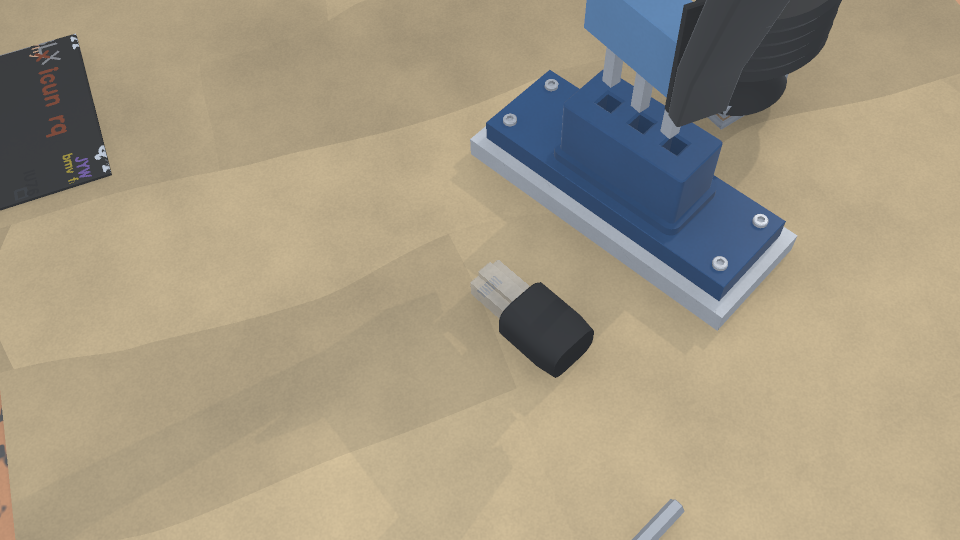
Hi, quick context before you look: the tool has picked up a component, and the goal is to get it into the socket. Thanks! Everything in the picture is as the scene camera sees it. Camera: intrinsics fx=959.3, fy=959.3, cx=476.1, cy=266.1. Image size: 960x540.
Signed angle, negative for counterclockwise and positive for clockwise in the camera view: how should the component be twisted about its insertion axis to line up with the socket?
-9.3°

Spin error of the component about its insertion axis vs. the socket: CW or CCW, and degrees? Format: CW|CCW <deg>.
CW 9.3

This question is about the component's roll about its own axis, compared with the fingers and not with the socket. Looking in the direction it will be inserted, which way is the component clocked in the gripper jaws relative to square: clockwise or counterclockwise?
Counterclockwise

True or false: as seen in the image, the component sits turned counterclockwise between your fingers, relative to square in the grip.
True

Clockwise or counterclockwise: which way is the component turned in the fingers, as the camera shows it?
counterclockwise

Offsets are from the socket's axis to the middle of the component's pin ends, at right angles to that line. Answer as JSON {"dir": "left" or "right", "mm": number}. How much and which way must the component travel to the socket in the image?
{"dir": "right", "mm": 1}

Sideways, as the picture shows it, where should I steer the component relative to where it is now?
Further right

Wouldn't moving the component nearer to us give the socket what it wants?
No

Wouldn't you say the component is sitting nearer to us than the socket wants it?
Yes

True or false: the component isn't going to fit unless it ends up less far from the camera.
False
